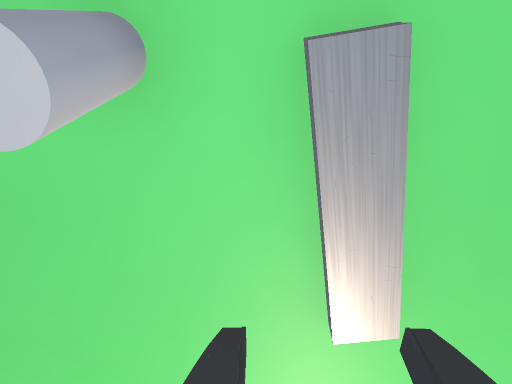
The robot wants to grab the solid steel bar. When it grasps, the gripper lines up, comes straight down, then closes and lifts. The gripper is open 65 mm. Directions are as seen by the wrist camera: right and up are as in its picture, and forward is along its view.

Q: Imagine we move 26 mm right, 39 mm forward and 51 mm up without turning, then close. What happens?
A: It's held firmly, and lifts cleanly.

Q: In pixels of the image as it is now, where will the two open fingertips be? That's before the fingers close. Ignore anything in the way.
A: [297, 211] and [420, 211]

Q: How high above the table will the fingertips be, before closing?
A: 8 mm
